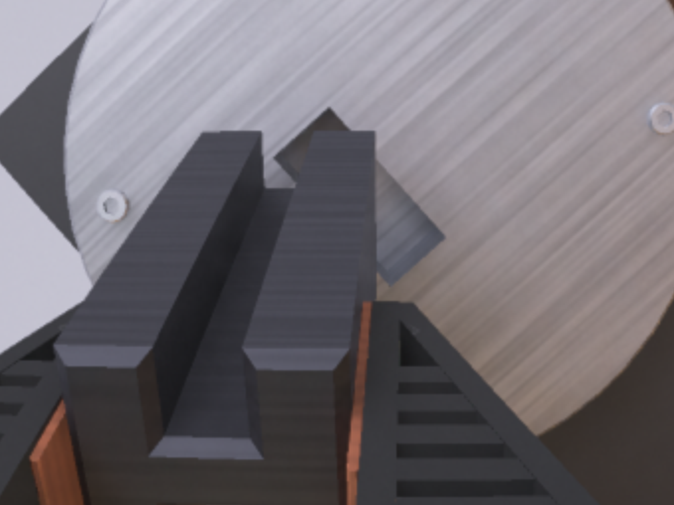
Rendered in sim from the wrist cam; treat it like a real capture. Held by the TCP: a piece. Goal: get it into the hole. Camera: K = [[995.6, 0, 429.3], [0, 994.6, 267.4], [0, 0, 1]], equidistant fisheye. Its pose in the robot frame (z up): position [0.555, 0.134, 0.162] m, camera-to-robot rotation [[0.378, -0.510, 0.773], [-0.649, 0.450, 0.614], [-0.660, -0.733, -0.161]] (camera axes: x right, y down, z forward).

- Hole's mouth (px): (322, 231)
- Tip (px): (292, 209)
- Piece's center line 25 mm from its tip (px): (268, 282)
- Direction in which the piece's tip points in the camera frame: [-0.02, -0.39, 0.92]
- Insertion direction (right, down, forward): [-0.08, -0.15, 0.99]
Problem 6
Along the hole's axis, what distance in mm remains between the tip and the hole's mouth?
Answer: Can't tell exactly when looking along the axis: probably 6 to 22 mm. A look from the side would settle it.
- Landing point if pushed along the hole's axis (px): (297, 202)
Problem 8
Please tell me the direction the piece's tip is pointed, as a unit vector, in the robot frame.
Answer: [0.90, 0.40, 0.15]
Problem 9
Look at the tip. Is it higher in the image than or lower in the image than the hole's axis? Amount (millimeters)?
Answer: 4.4 mm higher
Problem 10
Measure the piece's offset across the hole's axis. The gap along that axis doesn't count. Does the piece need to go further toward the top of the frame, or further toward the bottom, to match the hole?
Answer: Further toward the bottom
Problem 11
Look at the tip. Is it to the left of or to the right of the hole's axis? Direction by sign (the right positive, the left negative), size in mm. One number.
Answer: -3.8
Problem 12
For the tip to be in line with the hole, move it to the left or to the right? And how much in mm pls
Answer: 3.8 mm right
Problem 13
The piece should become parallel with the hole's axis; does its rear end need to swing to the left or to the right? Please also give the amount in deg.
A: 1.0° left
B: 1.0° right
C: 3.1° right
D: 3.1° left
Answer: C
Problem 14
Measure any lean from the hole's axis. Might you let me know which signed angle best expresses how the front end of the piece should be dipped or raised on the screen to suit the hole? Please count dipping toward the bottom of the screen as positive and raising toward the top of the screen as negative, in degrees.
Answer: +14.6°
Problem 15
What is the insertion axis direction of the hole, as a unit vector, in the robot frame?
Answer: [0.81, 0.59, 0.00]
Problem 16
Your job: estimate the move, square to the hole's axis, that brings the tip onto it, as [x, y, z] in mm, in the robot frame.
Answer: [0.0, 0.1, -5.9]
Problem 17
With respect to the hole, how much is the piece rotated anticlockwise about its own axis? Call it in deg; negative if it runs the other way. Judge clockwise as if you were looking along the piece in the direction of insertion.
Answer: -41.5
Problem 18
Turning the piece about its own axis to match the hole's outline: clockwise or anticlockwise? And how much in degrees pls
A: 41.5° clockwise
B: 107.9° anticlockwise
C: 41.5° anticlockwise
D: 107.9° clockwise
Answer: C
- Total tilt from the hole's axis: 15.0°
